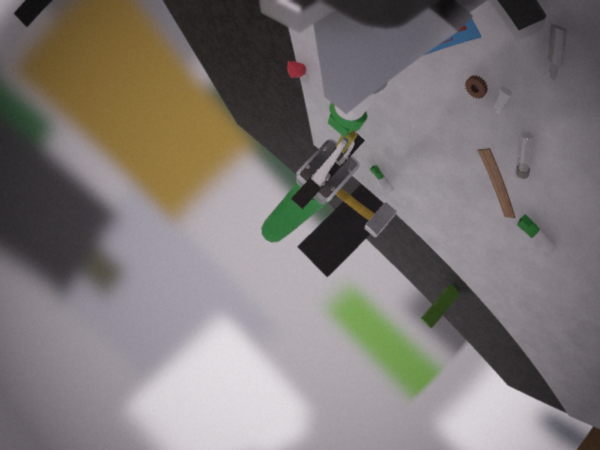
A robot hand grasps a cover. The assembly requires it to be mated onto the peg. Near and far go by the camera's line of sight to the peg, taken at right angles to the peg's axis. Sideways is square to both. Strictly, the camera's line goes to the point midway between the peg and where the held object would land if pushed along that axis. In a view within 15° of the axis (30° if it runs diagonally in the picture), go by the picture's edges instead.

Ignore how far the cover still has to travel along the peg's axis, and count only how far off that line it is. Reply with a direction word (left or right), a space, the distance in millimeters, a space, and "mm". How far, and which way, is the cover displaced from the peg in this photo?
left 9.4 mm

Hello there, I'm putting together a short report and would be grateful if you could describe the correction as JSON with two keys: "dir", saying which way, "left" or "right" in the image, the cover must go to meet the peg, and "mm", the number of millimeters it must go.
{"dir": "right", "mm": 9.4}

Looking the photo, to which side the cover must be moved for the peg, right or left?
Right
